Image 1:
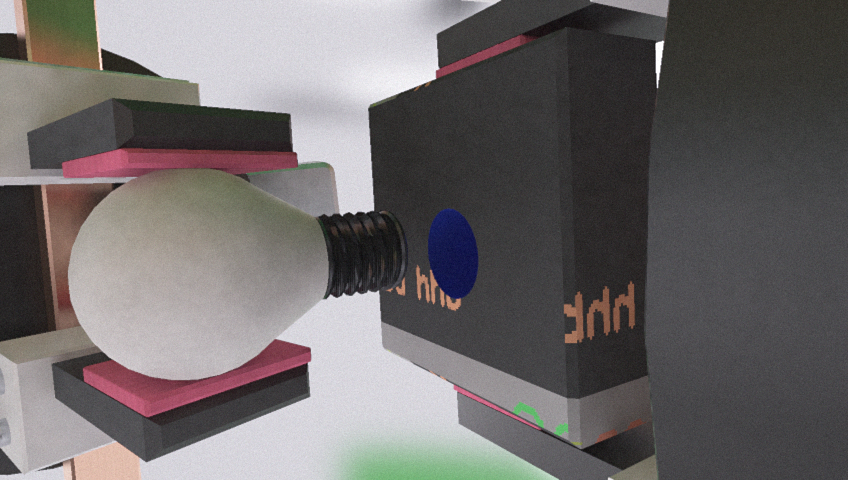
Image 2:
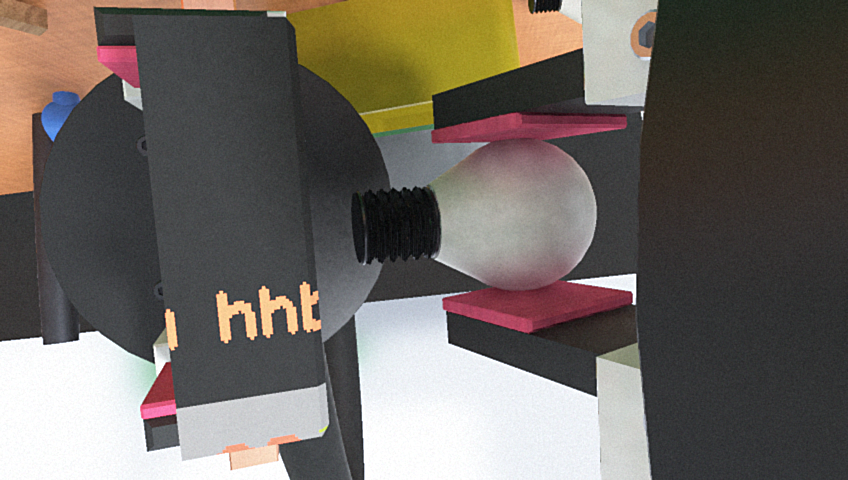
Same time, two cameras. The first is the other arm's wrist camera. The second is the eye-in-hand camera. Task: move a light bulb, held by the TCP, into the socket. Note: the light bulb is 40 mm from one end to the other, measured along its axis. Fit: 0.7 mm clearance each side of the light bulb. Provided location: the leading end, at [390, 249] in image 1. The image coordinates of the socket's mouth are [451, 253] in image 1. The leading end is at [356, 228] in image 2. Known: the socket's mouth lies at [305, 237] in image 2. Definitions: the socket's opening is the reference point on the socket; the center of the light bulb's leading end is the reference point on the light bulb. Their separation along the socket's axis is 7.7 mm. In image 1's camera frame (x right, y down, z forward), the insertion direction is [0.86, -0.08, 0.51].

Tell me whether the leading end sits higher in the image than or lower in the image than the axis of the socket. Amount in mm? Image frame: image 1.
Higher, 1.7 mm

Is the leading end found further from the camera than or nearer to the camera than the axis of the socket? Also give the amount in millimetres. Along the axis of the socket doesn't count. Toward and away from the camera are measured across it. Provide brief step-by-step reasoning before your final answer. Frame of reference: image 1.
Image 1: leading end at [390, 249], socket at [451, 253]
Image 2: leading end at [356, 228], socket at [305, 237]
Let g be the gap along the axis, d the offset away from image 1's camera, and s the offset downward in image 1
s ≈ -1.7 mm
In image 1 it looks 8.9 mm out along the axis: 0.84 g + 0.54 d + 0.01 s = 8.9
In image 2 it looks 7.8 mm out along the axis: 1.0 g + 0.03 d - 0.01 s = 7.8
Solving: g = 7.6 mm, d = 4.6 mm
So: Further, 4.6 mm
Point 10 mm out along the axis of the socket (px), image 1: [391, 261]
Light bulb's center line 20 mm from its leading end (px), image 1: [252, 264]
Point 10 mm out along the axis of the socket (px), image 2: [367, 232]
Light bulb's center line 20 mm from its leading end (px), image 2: [477, 217]
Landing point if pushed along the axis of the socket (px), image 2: [306, 232]
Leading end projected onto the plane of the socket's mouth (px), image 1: [433, 244]

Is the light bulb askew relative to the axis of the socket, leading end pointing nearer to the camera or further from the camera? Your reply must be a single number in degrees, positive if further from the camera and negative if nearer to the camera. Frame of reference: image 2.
-1

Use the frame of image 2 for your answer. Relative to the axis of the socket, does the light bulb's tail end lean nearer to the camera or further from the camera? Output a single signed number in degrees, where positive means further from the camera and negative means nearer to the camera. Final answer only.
1

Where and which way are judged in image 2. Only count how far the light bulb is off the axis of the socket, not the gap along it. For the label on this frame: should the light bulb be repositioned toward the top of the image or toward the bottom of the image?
Bottom
